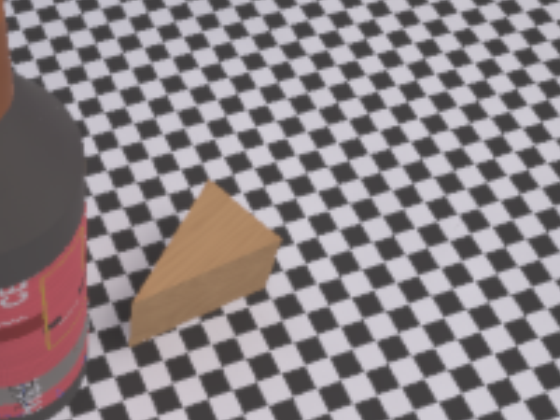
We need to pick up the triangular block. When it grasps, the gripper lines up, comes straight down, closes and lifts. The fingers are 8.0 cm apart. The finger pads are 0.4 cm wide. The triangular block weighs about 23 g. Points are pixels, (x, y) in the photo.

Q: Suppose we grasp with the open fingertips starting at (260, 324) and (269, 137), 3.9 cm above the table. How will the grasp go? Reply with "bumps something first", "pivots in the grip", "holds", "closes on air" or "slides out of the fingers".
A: closes on air
